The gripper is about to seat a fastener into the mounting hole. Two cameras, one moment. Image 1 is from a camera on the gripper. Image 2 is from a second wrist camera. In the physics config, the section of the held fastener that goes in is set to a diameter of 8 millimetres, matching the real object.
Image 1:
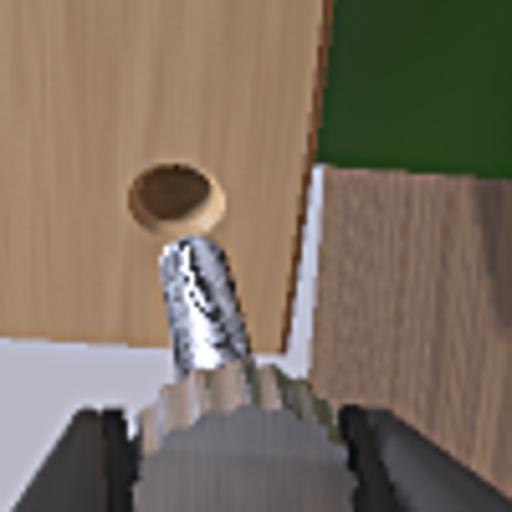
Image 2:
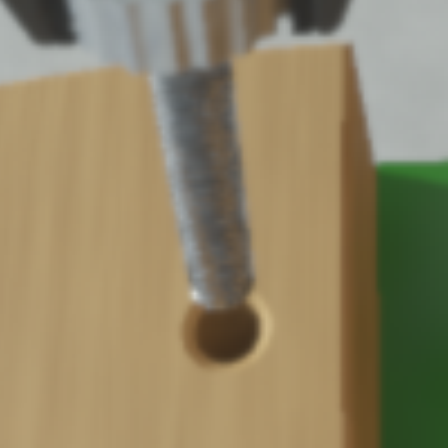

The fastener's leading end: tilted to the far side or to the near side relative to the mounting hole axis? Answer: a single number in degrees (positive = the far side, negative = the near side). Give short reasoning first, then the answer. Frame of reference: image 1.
If it were straight, the fastener would be seen about 42° from end-on
It's seen about 24° from end-on
Its tail end leans 42 - 24 = 18° to the near side, so its leading end points to the far side
So: 18
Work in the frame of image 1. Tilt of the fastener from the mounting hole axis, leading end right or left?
left
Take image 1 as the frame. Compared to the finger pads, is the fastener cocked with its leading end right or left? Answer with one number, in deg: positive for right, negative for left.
0
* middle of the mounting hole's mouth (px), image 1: (175, 201)
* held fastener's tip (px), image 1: (193, 264)
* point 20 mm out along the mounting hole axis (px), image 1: (167, 314)
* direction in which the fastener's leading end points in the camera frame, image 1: [0.00, -0.43, 0.90]
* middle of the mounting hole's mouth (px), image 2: (225, 327)
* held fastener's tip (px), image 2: (223, 284)
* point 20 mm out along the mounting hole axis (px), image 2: (186, 281)
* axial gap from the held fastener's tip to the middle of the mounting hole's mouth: 13.3 mm
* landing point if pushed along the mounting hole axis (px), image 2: (245, 314)
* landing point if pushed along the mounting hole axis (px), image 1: (197, 192)
